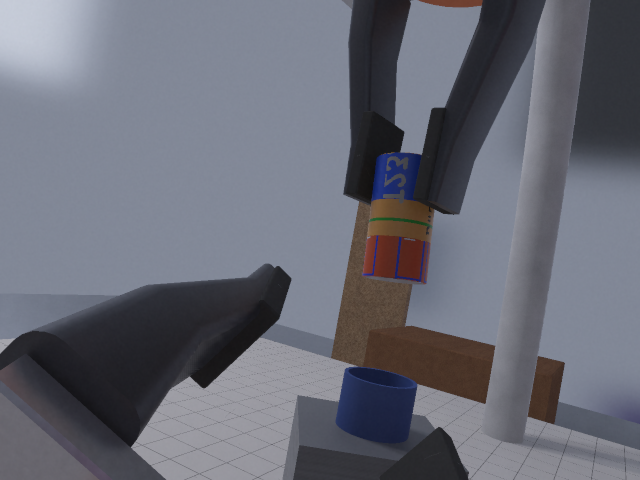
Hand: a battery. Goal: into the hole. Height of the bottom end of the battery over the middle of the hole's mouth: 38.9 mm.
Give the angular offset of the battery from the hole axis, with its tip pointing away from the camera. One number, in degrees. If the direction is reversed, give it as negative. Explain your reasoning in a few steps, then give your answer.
If it were straight, the battery would be seen about 88° from end-on
It's seen about 93° from end-on
Its top leans 93 - 88 = 5° away from the camera, so its tip points towards the camera
Answer: -5
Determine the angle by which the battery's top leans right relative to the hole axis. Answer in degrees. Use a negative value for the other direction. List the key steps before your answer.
Tip at (394, 280)
50 mm back along its center line: (407, 161)
If it were straight, that would be at (415, 159)
The difference has a component of 7.6 px left
At about 2.46 px/mm, that's 7.6 / 2.46 = 3.1 mm
Its top leans asin(3.1 / 50) = 4° that way, so its tip points right
Answer: -4
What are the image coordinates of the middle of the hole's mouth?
(380, 377)
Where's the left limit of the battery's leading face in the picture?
(362, 276)
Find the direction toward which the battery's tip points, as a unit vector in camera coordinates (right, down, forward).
[-0.13, 0.99, -0.11]
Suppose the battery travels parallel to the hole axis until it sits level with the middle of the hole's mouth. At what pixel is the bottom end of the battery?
(377, 375)
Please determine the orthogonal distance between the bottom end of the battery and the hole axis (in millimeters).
2.3 mm
